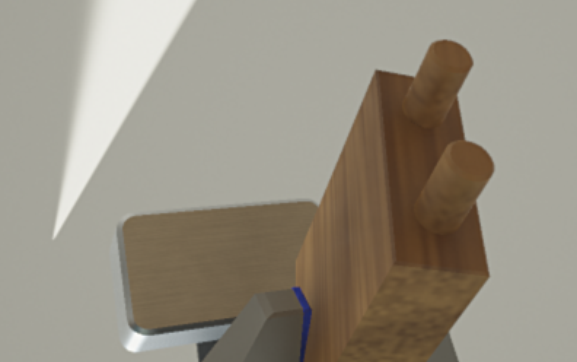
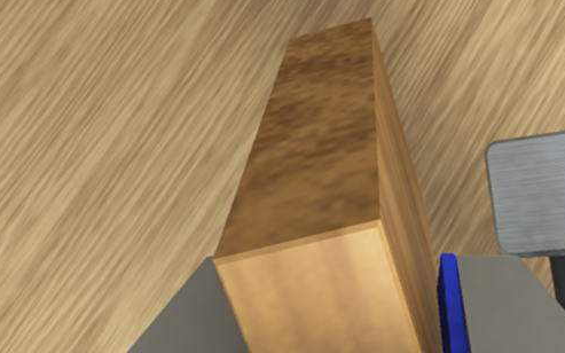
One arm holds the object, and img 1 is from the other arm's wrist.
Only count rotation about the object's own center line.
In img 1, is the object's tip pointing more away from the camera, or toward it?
Toward
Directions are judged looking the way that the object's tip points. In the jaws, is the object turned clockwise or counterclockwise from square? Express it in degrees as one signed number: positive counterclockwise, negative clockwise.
15
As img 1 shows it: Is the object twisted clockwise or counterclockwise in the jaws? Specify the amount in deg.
15 deg clockwise
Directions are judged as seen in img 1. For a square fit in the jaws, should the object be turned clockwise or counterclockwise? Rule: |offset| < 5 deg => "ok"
Counterclockwise
